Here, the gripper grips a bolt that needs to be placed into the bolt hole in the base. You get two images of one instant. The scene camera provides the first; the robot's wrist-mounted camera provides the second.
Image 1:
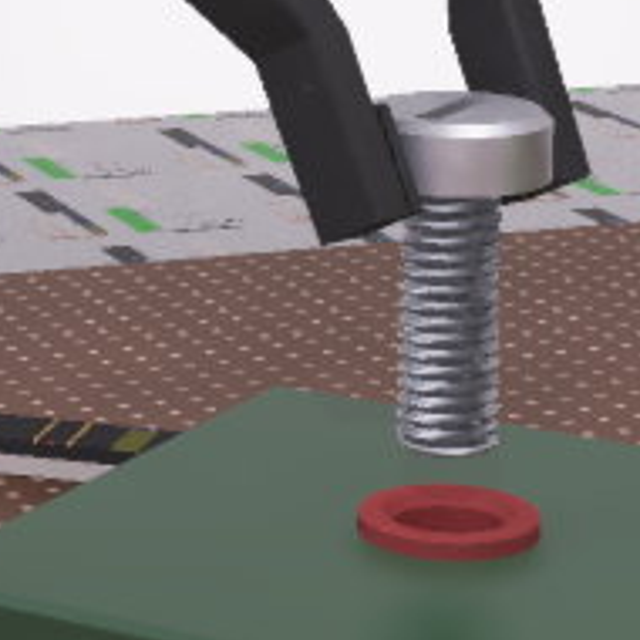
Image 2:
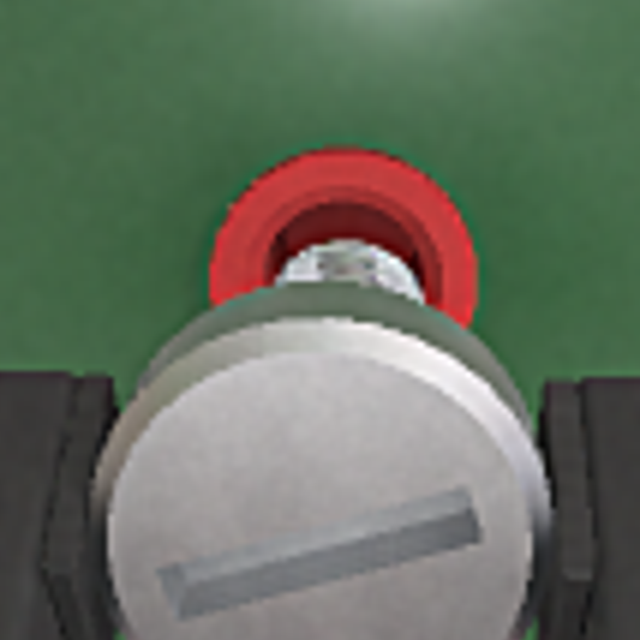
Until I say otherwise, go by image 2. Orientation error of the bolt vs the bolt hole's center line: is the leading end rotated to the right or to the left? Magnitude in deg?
0°
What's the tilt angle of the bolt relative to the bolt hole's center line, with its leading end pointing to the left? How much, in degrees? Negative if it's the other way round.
0
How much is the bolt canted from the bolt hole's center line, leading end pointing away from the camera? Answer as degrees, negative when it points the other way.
0
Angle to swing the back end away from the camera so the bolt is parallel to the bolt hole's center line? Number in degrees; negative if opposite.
0
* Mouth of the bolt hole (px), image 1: (449, 511)
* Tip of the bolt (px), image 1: (446, 443)
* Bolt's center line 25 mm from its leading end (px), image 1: (449, 288)
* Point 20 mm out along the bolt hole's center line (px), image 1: (452, 388)
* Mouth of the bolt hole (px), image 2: (342, 284)
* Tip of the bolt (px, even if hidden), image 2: (347, 315)
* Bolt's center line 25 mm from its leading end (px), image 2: (336, 401)
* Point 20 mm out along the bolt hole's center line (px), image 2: (334, 340)
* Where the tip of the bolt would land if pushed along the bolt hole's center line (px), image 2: (351, 285)
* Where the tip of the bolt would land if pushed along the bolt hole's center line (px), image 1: (444, 512)
